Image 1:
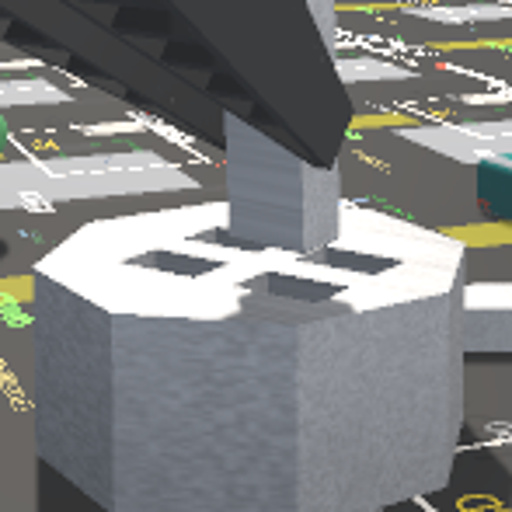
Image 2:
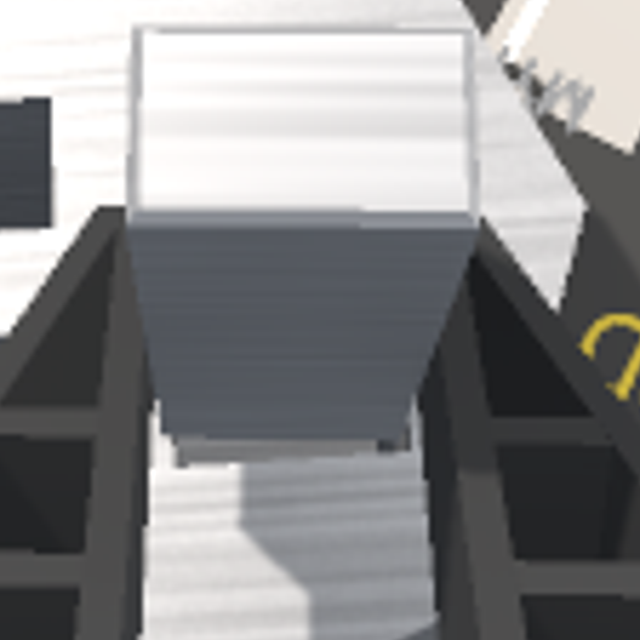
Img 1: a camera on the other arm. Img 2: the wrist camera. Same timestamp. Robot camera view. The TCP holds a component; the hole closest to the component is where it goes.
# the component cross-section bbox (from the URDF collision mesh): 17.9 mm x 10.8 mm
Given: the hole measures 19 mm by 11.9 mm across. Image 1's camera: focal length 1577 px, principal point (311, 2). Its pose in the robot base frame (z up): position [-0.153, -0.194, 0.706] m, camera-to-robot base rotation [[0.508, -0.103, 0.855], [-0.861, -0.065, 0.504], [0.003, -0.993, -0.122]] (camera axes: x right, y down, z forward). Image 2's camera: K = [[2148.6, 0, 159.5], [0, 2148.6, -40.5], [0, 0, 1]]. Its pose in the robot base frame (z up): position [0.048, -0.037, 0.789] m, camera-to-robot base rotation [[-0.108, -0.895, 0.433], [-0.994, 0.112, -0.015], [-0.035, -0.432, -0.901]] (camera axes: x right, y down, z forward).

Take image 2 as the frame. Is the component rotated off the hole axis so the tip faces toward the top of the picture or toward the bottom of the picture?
up

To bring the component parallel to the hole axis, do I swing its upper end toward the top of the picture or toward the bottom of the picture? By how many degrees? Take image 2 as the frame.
up, 3°

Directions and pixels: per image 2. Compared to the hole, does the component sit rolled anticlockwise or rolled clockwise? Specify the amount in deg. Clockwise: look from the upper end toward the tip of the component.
clockwise, 5°

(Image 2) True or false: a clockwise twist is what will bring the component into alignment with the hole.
False

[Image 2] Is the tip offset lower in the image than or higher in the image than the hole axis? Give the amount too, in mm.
lower, 1 mm
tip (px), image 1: (284, 240)
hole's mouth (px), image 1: (291, 286)
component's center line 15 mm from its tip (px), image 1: (282, 161)
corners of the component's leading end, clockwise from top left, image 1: (234, 238), (266, 226), (334, 241), (303, 254)
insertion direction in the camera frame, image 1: [0.00, 0.99, 0.12]
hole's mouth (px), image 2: (287, 385)
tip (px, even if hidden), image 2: (280, 370)
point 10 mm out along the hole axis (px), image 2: (289, 352)
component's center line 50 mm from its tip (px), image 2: (297, 179)
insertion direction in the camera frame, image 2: [0.03, 0.43, 0.90]
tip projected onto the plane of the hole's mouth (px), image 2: (278, 399)
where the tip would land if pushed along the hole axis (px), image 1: (284, 287)
